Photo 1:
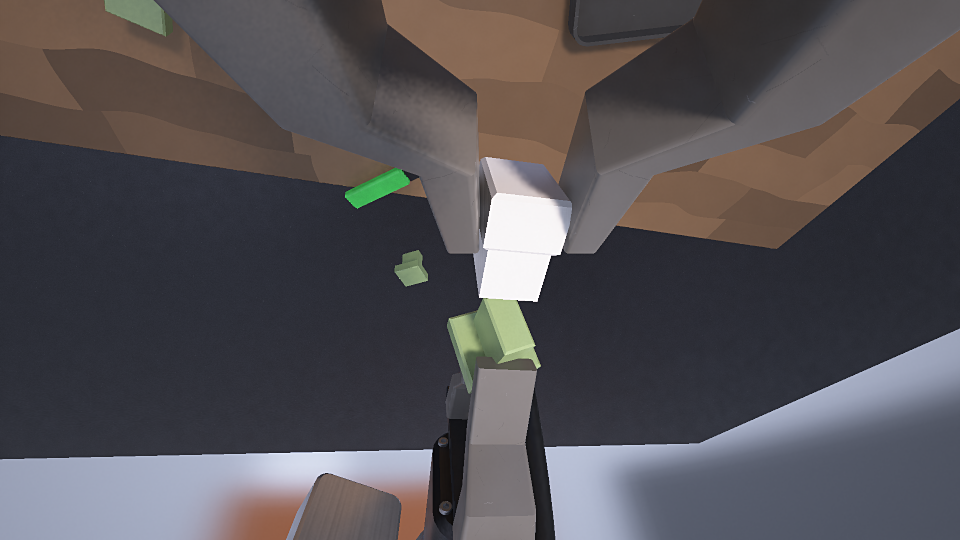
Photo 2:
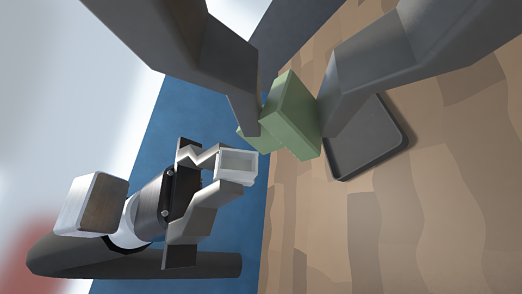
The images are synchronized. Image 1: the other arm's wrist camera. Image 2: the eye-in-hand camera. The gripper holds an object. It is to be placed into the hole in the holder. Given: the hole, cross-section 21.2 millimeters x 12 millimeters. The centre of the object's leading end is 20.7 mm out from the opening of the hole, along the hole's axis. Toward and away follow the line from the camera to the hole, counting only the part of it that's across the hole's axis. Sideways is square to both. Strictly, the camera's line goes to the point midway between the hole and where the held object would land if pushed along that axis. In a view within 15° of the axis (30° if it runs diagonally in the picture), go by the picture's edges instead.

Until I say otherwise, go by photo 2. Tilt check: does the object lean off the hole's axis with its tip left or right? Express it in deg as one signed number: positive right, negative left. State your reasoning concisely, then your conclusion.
Tip at (252, 137)
30 mm back along its center line: (297, 115)
If it were straight, that would be at (267, 104)
The difference has a component of 32.4 px right
At about 2.39 px/mm, that's 32.4 / 2.39 = 13.6 mm
Its back end leans asin(13.6 / 30) = 27° that way, so its tip points left
So: -27
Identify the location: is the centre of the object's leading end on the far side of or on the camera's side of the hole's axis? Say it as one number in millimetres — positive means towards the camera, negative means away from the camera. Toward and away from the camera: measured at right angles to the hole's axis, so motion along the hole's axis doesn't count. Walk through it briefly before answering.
Photo 2: tip at (252, 137), hole at (238, 160)
Photo 1: tip at (509, 320), hole at (502, 272)
Let g be the gap along the axis, d the offset away from photo 2's camera, and s the offset to the right in photo 2
s ≈ 1.1 mm
In photo 2 it looks 14.4 mm out along the axis: 0.35 g + 0.94 d - 0.01 s = 14.4
In photo 1 it looks 14.7 mm out along the axis: 0.84 g - 0.3 d - 0.44 s = 14.7
Solving: g = 20.8 mm, d = 7.6 mm
So: -7.6
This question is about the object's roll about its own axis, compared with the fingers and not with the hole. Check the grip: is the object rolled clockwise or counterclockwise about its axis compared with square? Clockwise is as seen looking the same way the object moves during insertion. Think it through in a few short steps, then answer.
Across its tip, its midline runs from (239, 126) to (263, 147)
Square in the fingers, that would run from (238, 131) to (264, 142)
So it's rolled about 19° clockwise
So: clockwise
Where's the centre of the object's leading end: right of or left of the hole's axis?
right
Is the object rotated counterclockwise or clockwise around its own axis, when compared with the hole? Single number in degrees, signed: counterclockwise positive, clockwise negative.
-19
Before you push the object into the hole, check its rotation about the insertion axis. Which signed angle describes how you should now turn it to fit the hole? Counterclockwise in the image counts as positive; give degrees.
+19°
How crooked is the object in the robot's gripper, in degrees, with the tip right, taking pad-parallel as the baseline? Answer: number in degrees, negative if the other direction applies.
-46
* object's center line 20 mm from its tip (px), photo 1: (496, 338)
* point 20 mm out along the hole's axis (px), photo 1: (490, 325)
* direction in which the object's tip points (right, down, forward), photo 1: [0.16, -0.46, -0.87]
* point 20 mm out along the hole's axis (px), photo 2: (244, 148)
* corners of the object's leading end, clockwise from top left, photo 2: (242, 120), (265, 140), (261, 153), (236, 132)
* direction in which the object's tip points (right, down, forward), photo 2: [-0.69, 0.28, 0.67]
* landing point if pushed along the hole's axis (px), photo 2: (245, 151)
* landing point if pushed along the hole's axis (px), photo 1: (523, 267)
